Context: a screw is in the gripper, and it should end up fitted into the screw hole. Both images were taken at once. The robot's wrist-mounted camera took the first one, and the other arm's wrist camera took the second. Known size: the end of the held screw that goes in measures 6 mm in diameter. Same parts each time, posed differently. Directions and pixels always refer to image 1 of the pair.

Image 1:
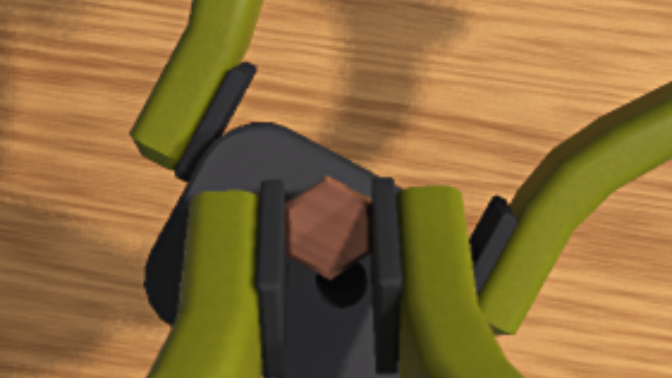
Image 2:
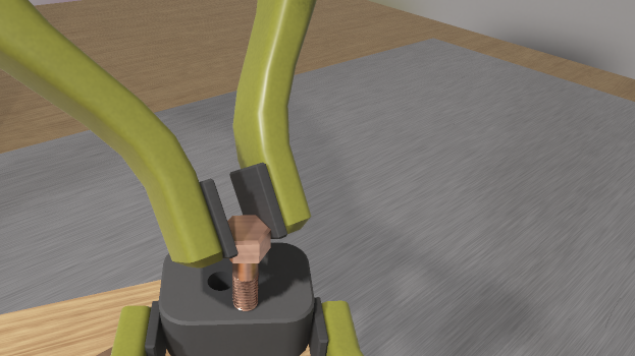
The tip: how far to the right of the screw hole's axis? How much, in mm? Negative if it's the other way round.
-1.6
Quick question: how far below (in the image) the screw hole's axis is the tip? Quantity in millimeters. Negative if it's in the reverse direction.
-9.4
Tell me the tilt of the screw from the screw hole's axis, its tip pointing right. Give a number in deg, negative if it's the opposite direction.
0
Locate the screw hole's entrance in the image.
(341, 282)

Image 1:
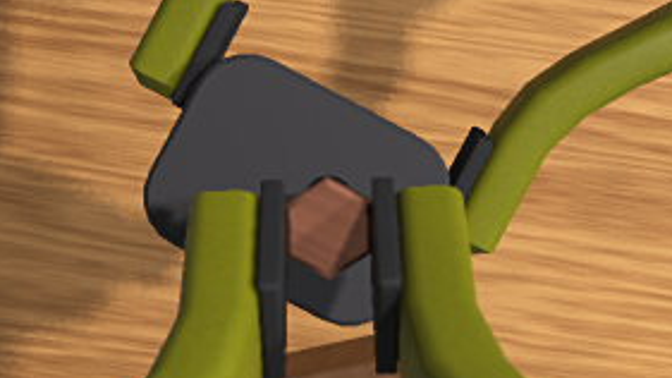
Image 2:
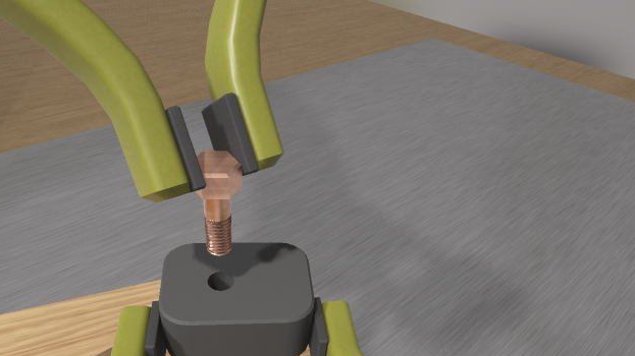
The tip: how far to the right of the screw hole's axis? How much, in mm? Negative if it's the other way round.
0.0
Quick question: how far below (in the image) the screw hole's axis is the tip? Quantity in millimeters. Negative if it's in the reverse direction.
0.0
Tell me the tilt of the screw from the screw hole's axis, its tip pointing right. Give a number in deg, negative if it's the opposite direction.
0
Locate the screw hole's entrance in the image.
(328, 200)

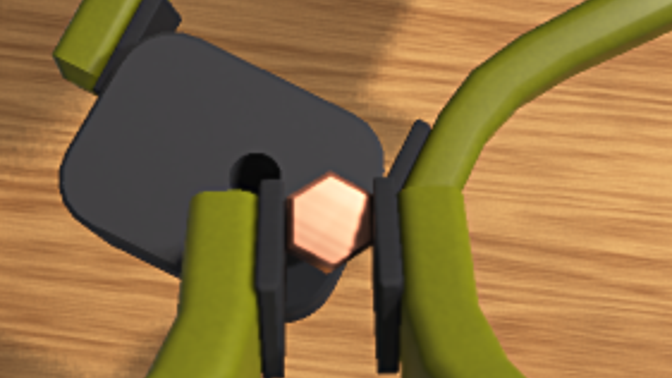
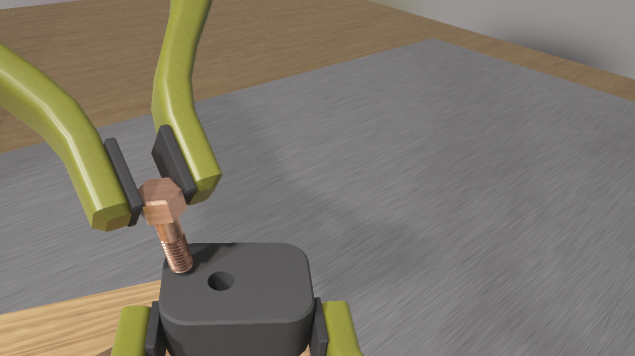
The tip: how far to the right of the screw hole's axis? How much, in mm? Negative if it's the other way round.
7.0
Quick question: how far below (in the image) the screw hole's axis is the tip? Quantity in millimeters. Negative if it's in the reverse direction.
7.8
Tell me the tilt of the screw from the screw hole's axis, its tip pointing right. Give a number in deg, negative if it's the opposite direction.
-8
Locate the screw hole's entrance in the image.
(255, 177)

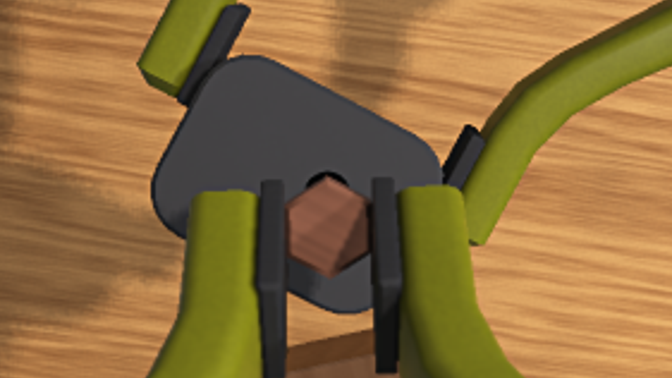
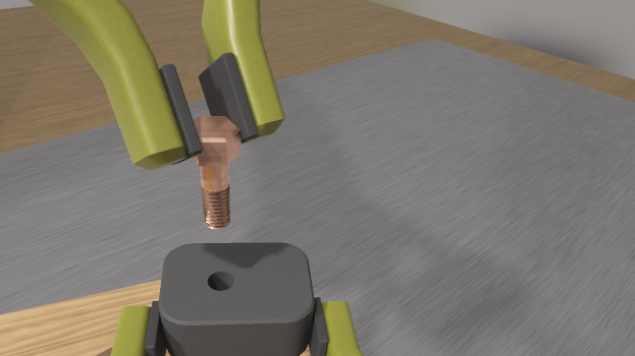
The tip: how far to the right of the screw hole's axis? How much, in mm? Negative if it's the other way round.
0.2
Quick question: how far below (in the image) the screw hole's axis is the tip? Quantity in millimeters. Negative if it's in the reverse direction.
0.1
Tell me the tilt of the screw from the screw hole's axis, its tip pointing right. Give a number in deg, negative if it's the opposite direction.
0
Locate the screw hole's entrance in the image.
(327, 194)

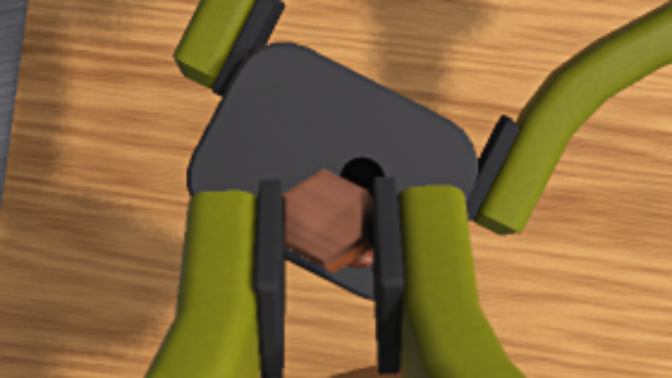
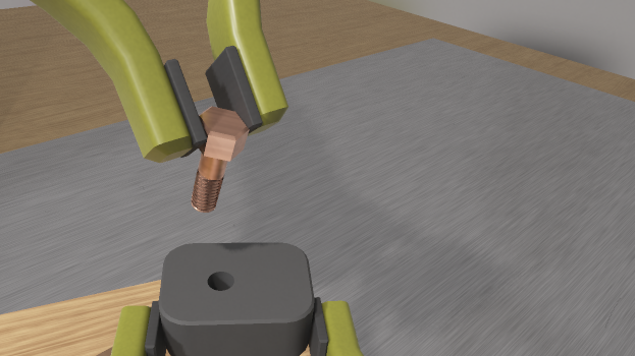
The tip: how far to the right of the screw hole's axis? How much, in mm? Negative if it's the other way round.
0.0
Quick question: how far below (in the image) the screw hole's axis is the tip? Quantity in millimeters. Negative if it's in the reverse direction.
7.8
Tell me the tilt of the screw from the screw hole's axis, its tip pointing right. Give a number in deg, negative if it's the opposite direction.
9
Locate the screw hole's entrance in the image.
(361, 180)
